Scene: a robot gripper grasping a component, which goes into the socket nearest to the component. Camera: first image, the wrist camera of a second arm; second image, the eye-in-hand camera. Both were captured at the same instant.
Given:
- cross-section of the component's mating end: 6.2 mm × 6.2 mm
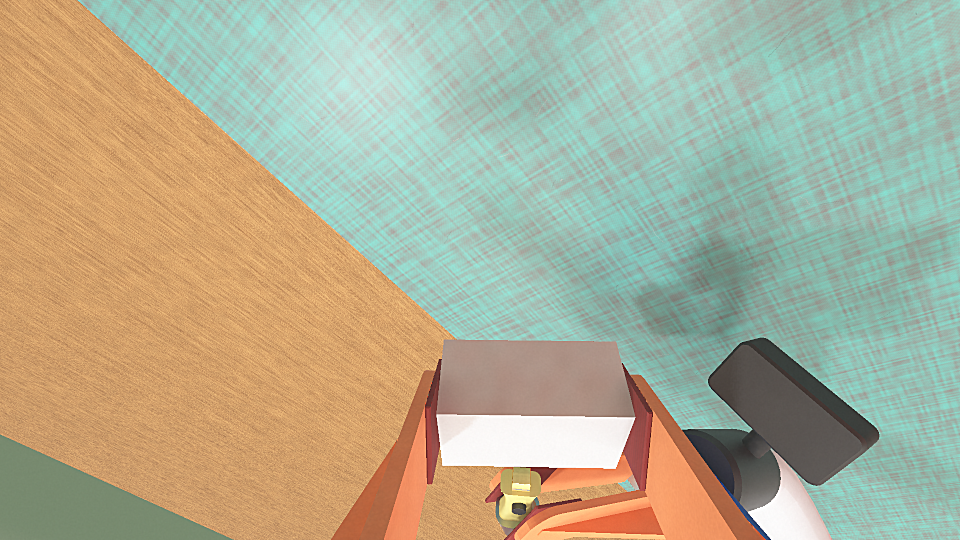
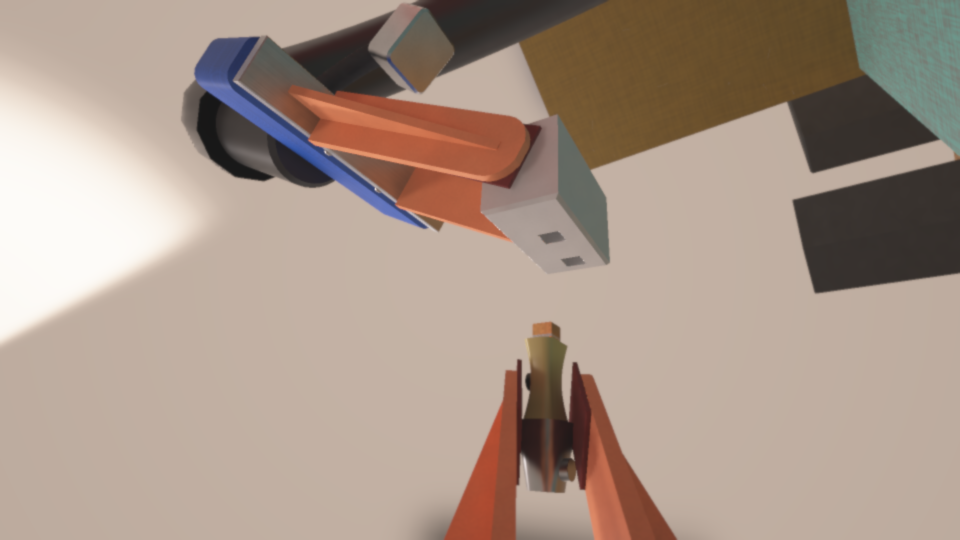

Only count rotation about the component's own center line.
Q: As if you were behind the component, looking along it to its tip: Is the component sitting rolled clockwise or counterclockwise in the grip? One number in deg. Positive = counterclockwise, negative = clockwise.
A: 31

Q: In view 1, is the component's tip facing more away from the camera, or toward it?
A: Toward
